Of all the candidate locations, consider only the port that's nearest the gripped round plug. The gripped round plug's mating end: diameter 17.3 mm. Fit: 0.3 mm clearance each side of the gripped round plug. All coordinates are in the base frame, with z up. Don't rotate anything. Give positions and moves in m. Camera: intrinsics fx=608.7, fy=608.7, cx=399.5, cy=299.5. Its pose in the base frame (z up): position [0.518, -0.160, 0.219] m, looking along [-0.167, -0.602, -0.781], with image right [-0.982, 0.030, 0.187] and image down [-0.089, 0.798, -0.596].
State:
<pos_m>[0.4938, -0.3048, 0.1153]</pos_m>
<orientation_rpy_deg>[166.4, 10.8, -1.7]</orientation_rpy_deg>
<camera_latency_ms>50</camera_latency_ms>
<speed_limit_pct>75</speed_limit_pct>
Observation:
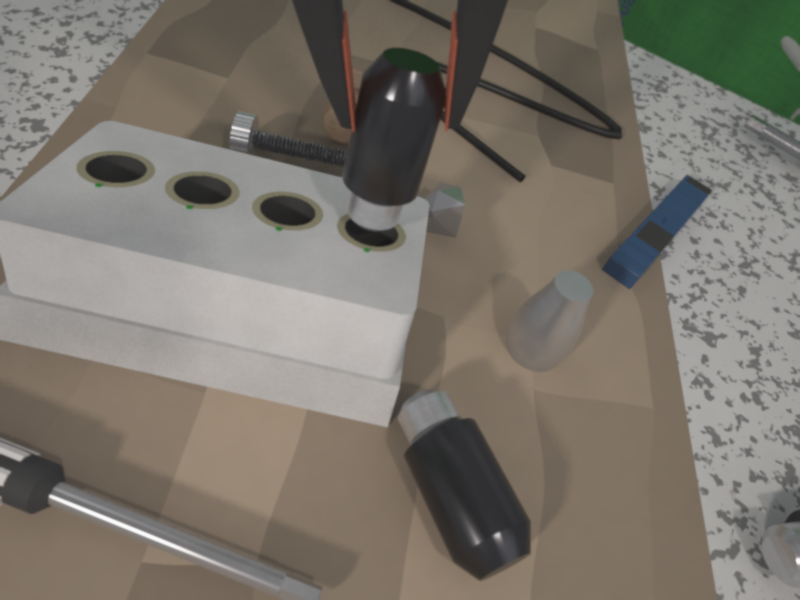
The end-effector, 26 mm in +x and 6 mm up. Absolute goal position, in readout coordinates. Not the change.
[0.5198, -0.3048, 0.1213]
